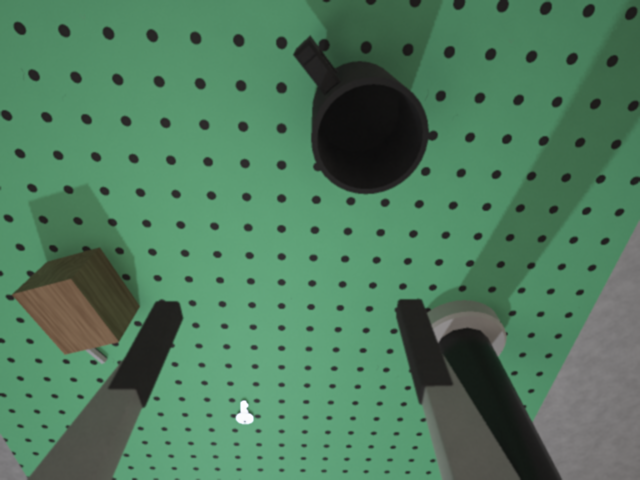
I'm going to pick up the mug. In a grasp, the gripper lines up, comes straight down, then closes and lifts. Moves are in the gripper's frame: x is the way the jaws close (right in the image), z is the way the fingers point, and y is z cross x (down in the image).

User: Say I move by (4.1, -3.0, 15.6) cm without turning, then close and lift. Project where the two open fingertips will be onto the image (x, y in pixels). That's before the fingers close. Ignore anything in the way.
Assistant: (304, 120) and (419, 119)

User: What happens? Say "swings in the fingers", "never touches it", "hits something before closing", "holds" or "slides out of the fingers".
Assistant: holds
